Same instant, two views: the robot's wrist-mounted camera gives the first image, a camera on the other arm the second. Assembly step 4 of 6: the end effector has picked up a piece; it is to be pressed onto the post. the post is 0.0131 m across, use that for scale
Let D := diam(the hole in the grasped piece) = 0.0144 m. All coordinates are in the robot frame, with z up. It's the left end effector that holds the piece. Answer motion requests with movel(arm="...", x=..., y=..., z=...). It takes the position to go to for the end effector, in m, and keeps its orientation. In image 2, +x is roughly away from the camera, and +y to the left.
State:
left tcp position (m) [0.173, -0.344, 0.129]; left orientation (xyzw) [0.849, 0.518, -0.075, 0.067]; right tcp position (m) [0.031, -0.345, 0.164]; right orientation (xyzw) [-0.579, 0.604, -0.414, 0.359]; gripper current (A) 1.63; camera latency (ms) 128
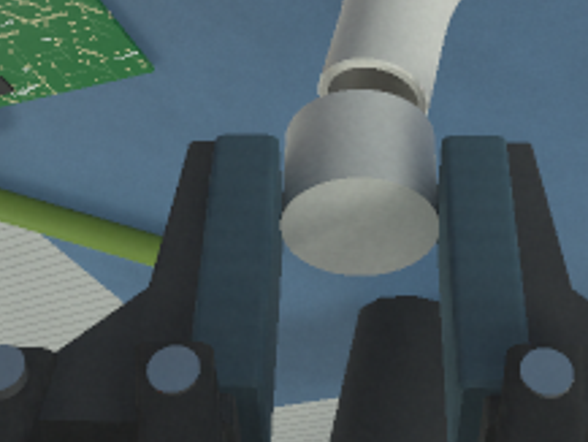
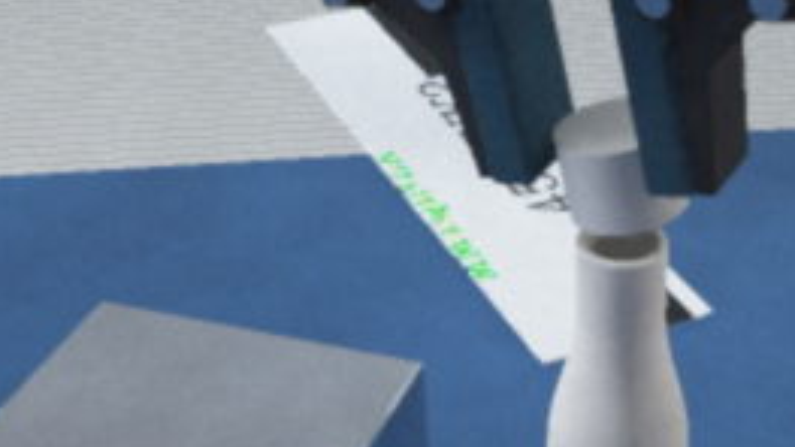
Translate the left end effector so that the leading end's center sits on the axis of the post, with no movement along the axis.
movel(arm="left", x=0.172, y=-0.343, z=0.129)

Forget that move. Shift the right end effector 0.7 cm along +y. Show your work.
Now at [0.031, -0.345, 0.164]
Move by [0.000, 0.007, 0.000]
x: 0.031 + 0.000 = 0.031
y: -0.345 + 0.007 = -0.338
z: 0.164 + 0.000 = 0.164
Final answer: movel(arm="right", x=0.031, y=-0.338, z=0.164)
